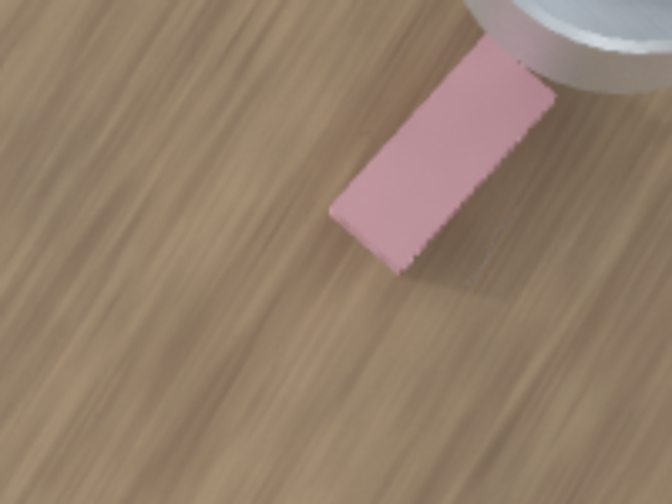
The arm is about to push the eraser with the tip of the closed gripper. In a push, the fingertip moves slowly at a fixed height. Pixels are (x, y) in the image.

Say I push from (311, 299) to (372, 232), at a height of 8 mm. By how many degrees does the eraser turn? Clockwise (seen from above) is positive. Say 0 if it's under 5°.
0
